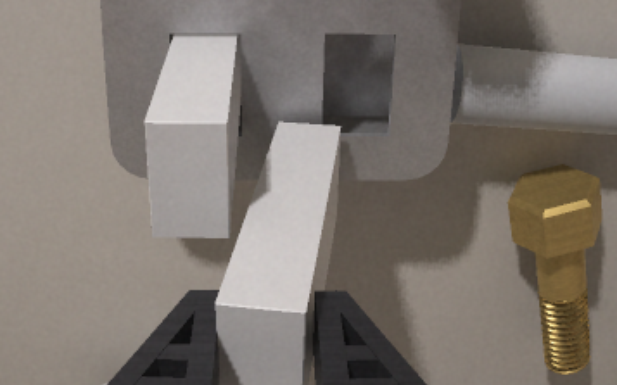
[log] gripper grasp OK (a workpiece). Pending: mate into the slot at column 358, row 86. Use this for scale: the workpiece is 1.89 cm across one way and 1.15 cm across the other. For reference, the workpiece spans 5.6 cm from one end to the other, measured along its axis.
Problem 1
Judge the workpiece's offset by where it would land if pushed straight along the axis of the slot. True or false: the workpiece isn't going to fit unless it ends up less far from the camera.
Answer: True

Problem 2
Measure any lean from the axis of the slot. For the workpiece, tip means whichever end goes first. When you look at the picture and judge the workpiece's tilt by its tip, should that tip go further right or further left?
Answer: The tip should go further left.

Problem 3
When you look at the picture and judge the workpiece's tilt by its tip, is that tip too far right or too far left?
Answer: The tip is too far right.

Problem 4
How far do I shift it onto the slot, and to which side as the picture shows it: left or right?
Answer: 11.6 mm to the right
